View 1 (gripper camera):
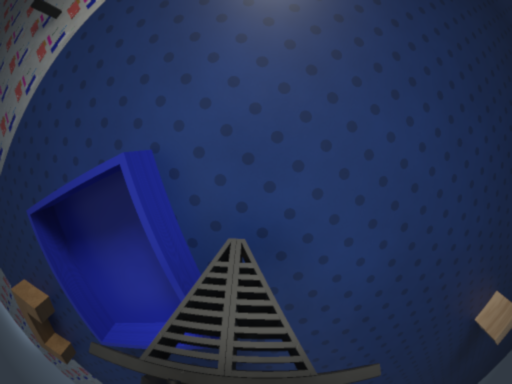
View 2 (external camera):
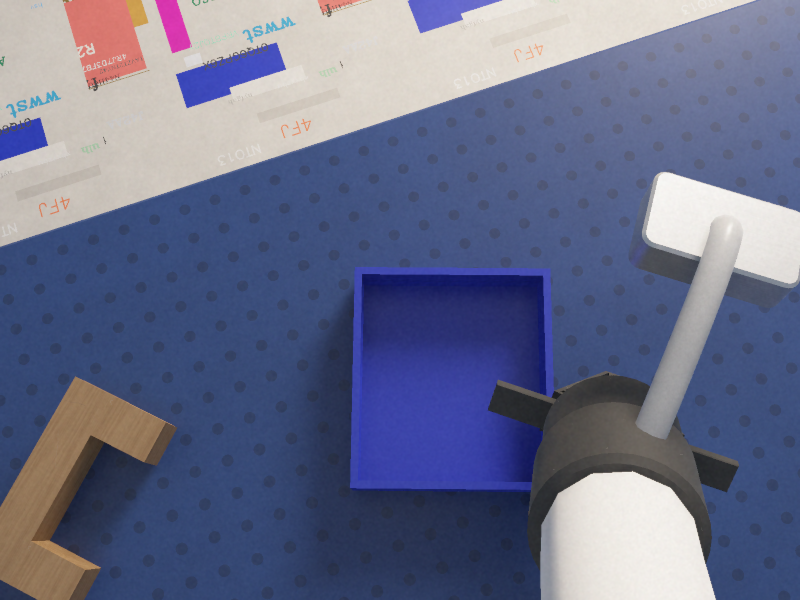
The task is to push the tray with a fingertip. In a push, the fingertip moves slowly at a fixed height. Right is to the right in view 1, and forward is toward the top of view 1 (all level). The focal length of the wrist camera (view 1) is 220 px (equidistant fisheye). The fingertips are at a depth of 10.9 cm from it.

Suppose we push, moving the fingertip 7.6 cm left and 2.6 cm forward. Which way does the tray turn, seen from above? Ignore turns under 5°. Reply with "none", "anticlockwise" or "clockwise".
anticlockwise

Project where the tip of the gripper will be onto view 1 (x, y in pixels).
(106, 196)

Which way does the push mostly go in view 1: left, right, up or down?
left

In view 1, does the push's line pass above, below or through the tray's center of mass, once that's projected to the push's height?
Above it

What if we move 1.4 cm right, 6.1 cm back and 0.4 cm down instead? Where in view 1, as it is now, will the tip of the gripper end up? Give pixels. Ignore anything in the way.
(263, 325)

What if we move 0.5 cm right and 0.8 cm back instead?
(246, 260)
